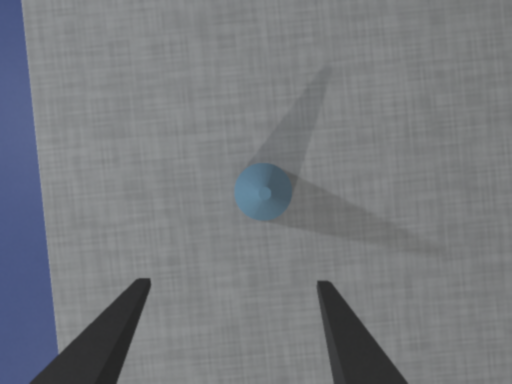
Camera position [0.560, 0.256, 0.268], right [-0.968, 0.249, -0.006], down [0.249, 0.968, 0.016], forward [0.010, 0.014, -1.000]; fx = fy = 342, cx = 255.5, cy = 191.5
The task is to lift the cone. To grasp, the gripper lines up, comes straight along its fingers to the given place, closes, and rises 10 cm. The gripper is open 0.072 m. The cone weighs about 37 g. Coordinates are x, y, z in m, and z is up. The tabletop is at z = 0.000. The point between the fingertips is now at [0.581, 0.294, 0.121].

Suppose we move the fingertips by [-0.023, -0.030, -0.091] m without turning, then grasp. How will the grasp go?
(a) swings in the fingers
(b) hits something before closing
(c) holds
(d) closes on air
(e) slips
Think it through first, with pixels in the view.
Open fingertips: [212, 196] and [315, 197]
Their height above the table: 0.030 m
Way in: clear.
The fingers overlap it by 0.018 m from their tips.
Width at the pads: 0.027 m
Once gripped, the pads press on it about 20° from head-on.
Weight: about 37 g
Center of mass: [263, 192]
The pads can hold that.
Answer: c

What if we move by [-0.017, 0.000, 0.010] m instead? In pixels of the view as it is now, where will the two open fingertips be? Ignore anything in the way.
[184, 277] and [362, 280]

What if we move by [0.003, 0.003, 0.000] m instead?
[145, 290] and [311, 292]

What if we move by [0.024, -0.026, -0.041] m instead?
[119, 227] and [249, 229]

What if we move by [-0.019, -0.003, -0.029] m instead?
[202, 251] and [341, 253]
